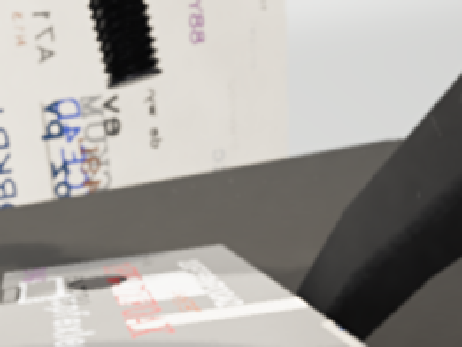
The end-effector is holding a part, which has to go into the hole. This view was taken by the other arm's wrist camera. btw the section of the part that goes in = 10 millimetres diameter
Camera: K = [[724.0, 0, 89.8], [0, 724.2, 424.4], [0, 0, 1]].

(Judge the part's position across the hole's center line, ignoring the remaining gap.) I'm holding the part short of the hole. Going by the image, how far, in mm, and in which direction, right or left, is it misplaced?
9.7 mm, right

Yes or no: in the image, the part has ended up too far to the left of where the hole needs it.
No

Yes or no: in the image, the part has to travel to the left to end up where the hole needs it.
Yes

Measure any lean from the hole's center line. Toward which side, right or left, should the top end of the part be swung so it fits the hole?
right

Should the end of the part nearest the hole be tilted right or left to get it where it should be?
left

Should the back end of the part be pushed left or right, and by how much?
Right, 8°

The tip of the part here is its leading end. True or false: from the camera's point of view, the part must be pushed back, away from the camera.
False

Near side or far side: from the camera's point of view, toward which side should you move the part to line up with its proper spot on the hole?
Near side

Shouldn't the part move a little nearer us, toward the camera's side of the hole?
Yes

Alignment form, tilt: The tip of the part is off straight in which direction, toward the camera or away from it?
The tip is off straight by 3° toward the camera.

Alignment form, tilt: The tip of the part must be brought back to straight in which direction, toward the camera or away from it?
The tip must be brought back 3° away from the camera.

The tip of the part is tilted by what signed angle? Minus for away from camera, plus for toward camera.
+3°
